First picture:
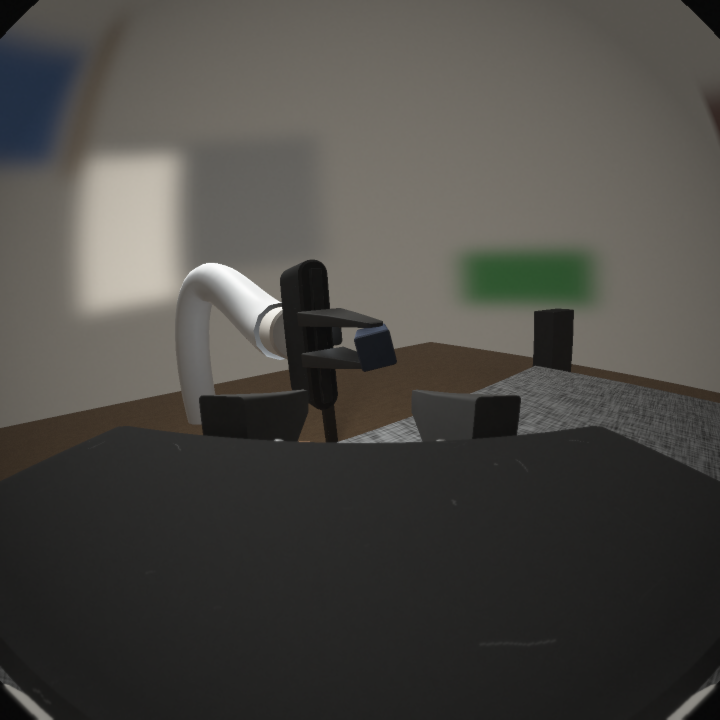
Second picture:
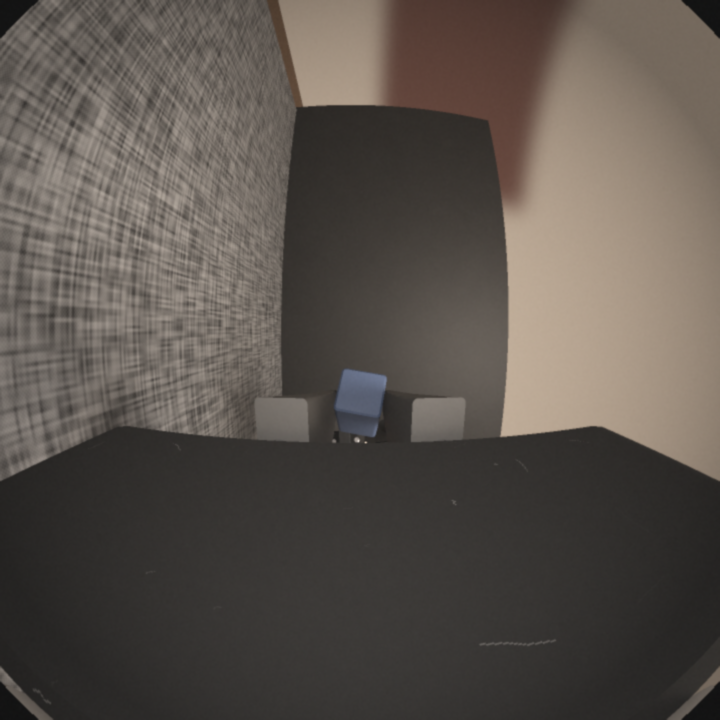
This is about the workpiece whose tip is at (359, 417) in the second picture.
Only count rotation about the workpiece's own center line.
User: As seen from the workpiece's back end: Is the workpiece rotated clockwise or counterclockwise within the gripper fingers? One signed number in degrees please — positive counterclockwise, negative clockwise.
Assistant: -11
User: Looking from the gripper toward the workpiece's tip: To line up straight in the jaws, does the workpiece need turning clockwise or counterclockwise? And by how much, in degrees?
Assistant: 11° counterclockwise
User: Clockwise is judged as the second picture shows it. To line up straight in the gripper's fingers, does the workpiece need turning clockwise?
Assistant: no
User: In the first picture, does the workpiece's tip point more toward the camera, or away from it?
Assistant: toward
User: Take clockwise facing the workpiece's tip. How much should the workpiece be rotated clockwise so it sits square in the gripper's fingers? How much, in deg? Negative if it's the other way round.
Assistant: 11
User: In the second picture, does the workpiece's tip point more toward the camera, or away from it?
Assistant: away
